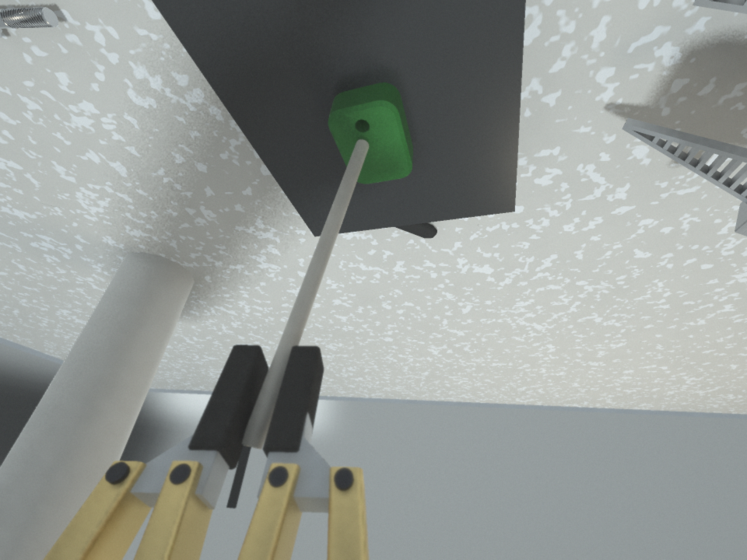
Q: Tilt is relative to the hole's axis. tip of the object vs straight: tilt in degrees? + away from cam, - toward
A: -2°
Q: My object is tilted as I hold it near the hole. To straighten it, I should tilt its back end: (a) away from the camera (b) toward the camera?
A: b
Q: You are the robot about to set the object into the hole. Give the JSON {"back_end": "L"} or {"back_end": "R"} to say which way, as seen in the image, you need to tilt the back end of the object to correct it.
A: {"back_end": "R"}
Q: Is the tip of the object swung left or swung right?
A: It's swung right.
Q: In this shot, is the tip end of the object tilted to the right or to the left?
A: It's tilted to the right.
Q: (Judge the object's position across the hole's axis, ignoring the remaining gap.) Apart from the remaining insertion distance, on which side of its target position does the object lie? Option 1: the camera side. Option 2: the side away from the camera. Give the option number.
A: 2
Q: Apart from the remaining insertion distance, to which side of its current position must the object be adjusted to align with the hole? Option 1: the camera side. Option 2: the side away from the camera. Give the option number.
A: 1
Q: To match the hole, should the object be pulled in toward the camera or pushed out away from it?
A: Pulled in
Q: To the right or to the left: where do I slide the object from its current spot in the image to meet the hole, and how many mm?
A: To the left, 1.7 mm
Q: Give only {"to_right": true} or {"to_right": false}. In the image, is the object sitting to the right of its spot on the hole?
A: {"to_right": true}
